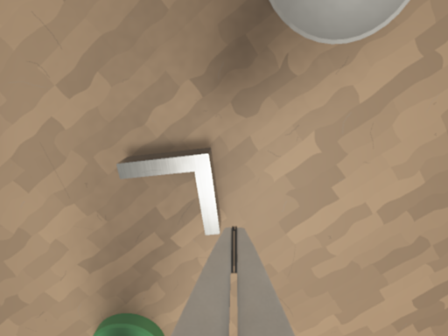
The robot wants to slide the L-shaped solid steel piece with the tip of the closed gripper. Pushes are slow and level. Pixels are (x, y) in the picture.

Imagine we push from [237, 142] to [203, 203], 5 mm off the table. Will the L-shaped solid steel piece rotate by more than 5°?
Yes.
